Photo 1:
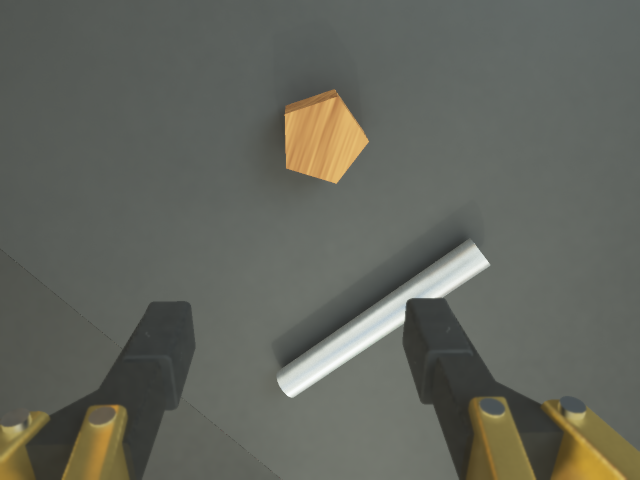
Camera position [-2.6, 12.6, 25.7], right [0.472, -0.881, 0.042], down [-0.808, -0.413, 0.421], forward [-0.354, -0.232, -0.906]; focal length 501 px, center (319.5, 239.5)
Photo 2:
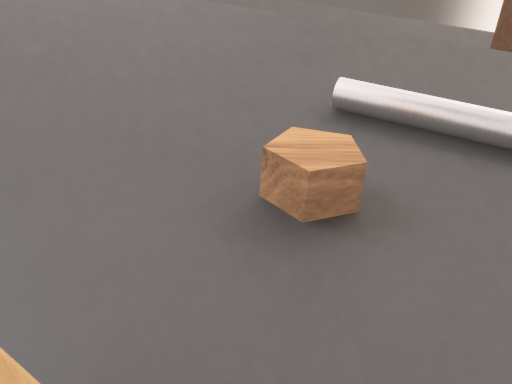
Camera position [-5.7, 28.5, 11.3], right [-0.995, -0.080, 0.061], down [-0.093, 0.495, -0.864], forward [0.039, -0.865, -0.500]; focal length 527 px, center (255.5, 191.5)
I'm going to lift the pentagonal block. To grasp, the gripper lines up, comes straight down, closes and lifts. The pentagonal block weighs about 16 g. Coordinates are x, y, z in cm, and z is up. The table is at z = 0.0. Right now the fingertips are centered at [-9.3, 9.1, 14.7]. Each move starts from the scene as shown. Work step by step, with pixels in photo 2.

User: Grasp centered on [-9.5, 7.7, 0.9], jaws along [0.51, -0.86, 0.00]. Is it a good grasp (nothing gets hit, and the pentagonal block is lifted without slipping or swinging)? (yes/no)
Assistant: Open fingertips: [330, 143] and [406, 199]
Their height above the table: 0.9 cm
Way in: clear.
The fingers overlap it by 1.4 cm from their tips.
They only catch its edge, so the first finger pushes it aside.
Answer: no

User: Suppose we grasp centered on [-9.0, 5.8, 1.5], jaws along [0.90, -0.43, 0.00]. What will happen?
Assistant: Open fingertips: [299, 124] and [411, 154]
Their height above the table: 1.5 cm
Way in: clear.
Between the pads: nothing. They close 0.9 cm to the side of it.
Answer: The fingers miss it, and close on air.
